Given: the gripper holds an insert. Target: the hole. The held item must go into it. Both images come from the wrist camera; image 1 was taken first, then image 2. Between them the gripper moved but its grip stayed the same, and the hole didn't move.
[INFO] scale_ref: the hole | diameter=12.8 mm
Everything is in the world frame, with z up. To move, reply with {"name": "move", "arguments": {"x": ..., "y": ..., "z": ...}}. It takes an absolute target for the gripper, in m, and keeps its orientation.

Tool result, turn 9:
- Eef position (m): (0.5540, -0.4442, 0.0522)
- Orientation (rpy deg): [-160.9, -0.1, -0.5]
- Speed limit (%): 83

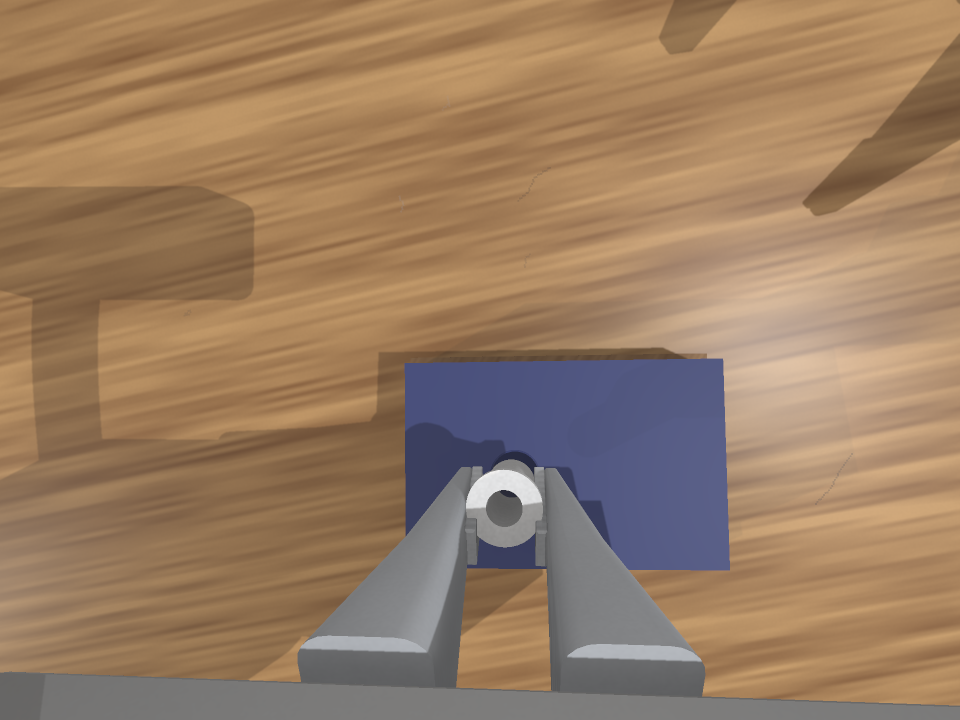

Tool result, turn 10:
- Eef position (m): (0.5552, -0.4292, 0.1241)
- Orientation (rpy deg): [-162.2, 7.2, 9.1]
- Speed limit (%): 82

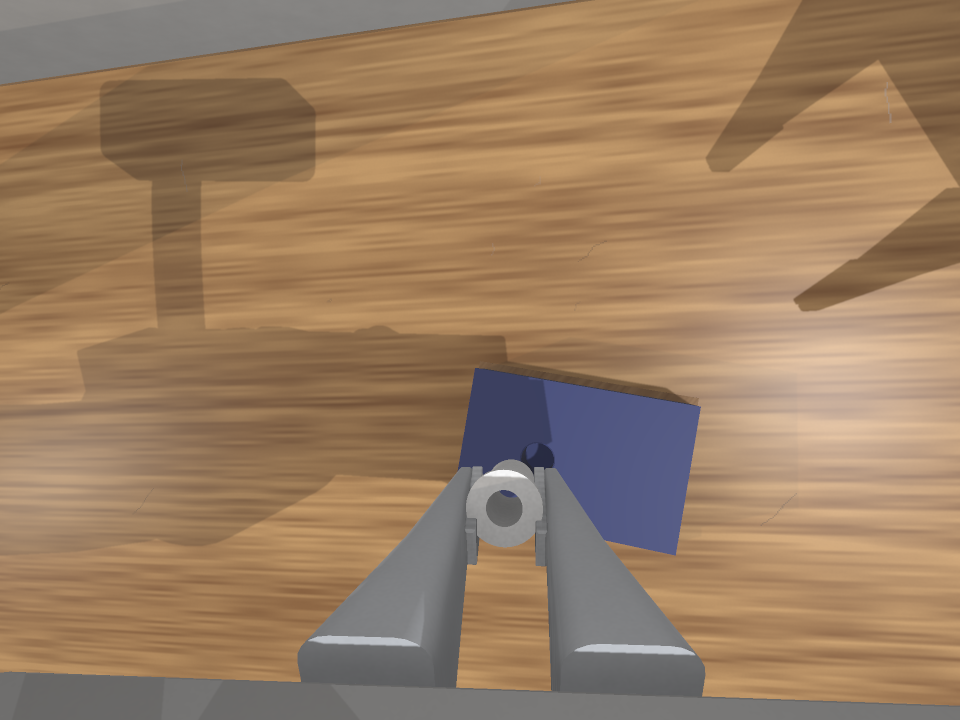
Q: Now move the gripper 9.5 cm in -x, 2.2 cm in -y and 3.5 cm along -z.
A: {"name": "move", "arguments": {"x": 0.4602, "y": -0.4512, "z": 0.0891}}
